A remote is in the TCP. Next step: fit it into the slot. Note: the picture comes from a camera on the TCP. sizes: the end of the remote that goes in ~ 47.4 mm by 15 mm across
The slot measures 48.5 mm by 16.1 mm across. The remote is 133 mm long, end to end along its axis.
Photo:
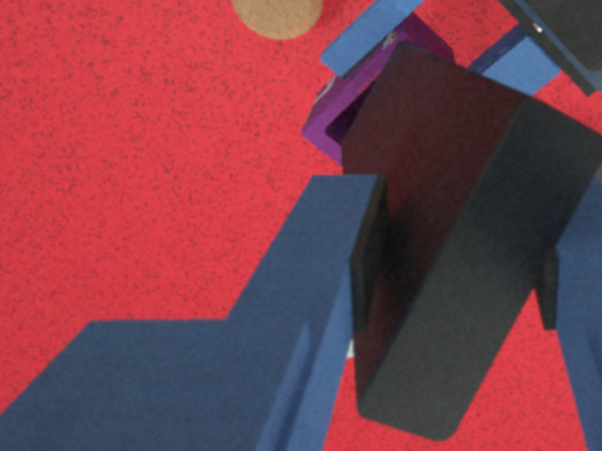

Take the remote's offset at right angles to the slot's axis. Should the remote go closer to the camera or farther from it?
Farther
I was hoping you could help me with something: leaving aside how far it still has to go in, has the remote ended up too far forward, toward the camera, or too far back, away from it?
forward
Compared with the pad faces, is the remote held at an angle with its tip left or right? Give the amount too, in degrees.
Left, 13°
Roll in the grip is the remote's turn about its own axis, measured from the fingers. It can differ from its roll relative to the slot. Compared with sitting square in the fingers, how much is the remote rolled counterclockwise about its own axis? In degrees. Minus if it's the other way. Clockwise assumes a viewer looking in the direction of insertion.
-30
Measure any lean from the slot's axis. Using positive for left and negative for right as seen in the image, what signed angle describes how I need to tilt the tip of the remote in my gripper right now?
-7°
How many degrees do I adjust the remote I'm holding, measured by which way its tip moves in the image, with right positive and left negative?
7°
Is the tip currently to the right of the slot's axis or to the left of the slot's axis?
Right
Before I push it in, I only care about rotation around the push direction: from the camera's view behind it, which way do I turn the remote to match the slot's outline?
Clockwise
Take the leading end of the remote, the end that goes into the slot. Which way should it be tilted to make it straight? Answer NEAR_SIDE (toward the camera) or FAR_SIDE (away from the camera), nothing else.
NEAR_SIDE
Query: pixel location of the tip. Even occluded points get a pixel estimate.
(386, 102)
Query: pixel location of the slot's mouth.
(377, 104)
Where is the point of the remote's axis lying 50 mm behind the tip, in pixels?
(403, 131)
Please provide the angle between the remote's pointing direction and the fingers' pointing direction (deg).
15°
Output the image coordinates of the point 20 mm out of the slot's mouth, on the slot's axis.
(373, 128)
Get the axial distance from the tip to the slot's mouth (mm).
7 mm
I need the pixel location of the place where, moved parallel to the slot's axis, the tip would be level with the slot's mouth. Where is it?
(387, 94)
